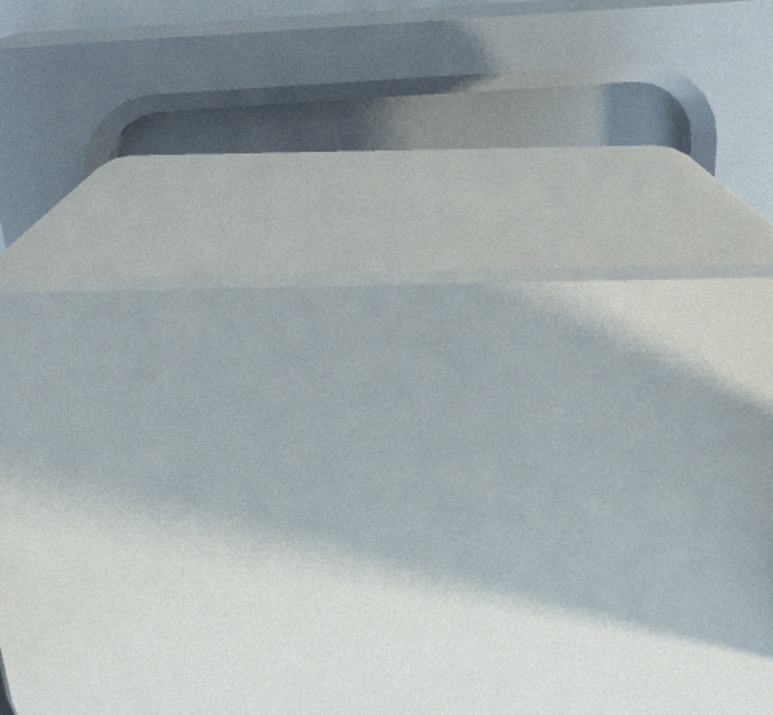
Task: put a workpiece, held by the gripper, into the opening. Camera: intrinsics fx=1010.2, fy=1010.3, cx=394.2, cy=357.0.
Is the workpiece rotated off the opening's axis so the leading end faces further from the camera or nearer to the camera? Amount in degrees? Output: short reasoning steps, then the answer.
If it were straight, the workpiece would be seen about 22° from end-on
It's seen about 23° from end-on
Its back end leans 23 - 22 = 1° further from the camera, so its leading end points nearer to the camera
So: 1° nearer
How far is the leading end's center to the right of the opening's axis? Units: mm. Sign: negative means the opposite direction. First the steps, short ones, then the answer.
Leading end at (396,337), opening at (407,287)
Gap along the axis ≈ 9.1 mm
Pushed straight in, it lands at (394,305)
Its miss has a component of 13.9 px to the left
Scale that way ≈ 9.37 px/mm
Offset = 13.9 / 9.37 = 1.5 mm
So: -1.5
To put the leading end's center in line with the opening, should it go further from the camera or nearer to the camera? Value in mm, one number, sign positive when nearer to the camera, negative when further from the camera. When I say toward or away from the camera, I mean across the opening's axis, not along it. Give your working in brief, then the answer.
Leading end at (396,337), opening at (407,287)
Gap along the axis ≈ 9.1 mm
Pushed straight in, it lands at (394,305)
Its miss has a component of 16.9 px further from the camera
Scale that way ≈ 8.81 px/mm
Offset = 16.9 / 8.81 = 1.9 mm
So: +1.9
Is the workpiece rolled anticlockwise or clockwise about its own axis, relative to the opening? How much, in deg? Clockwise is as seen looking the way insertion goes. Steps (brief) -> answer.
Across its leading end, its midline runs from (109,343) to (684,332)
Matched to the opening, that would run from (111,354) to (684,321)
So it's rolled about 2° clockwise
So: 2° clockwise
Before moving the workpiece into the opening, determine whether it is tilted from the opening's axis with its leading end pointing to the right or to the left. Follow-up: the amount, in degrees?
1° right
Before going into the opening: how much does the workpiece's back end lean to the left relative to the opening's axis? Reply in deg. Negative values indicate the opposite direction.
+1
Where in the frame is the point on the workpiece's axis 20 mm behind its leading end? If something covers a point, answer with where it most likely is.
(398,433)
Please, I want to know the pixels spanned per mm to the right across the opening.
9.4
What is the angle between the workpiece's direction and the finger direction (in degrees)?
15
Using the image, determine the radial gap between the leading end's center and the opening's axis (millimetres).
2.4
